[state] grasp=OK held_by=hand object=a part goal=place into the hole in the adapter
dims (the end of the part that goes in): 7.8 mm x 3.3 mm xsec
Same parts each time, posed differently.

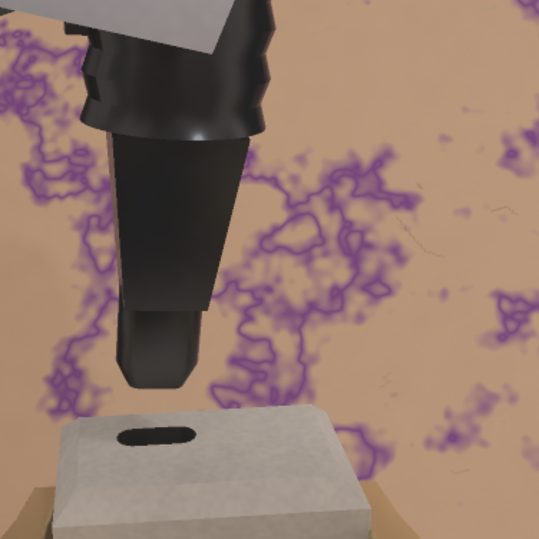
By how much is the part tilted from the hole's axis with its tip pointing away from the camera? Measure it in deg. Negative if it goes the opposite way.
+2

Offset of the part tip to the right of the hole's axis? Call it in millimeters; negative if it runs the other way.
0
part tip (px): [155, 383]
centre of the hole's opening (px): [156, 436]
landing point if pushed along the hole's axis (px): [158, 450]

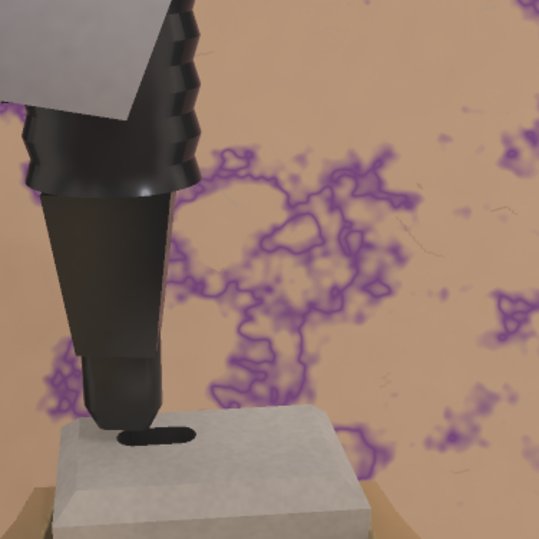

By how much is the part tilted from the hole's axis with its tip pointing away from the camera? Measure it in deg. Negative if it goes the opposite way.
+1

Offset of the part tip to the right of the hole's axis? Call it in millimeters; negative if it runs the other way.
-3
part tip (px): [124, 424]
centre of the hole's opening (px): [156, 436]
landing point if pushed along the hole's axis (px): [124, 440]

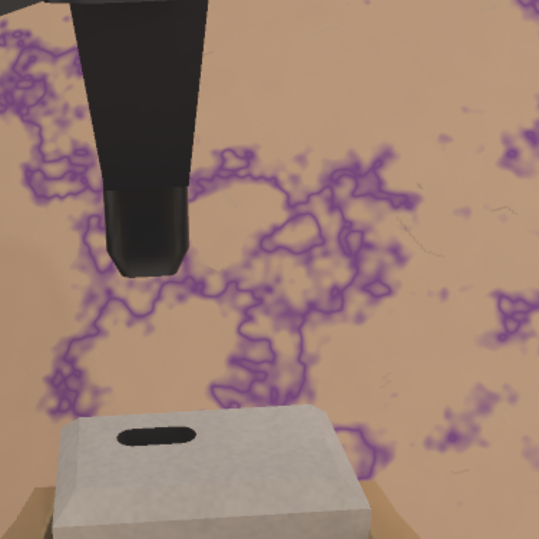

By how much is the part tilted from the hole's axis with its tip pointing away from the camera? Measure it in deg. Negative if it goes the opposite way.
0

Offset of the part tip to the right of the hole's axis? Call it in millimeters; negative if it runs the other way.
0
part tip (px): [149, 272]
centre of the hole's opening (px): [156, 436]
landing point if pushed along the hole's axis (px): [156, 436]

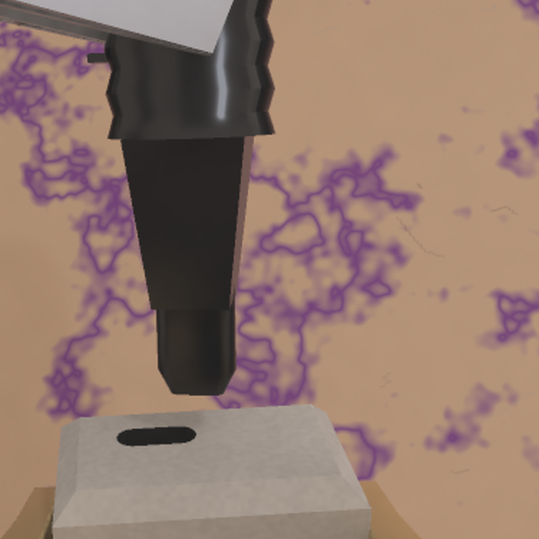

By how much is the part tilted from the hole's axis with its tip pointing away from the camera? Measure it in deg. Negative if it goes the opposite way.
-9

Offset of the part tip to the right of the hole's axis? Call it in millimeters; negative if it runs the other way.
+4
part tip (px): [197, 391]
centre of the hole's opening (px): [156, 436]
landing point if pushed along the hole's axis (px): [198, 432]

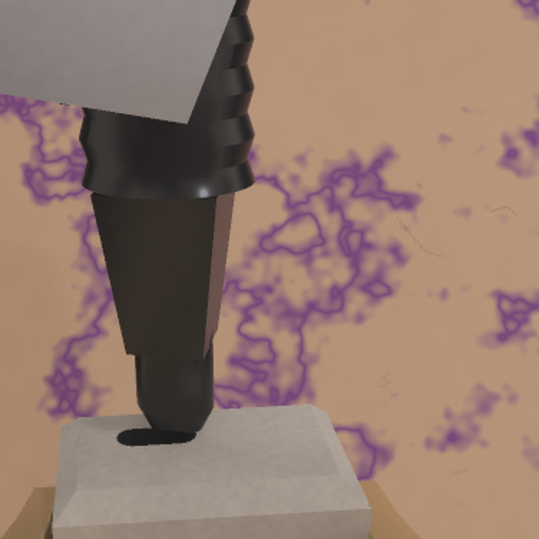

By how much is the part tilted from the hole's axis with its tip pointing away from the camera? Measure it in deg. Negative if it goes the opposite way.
0

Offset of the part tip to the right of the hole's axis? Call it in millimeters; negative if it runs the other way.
+2
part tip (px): [176, 425]
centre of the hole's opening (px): [156, 436]
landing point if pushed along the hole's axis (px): [176, 435]
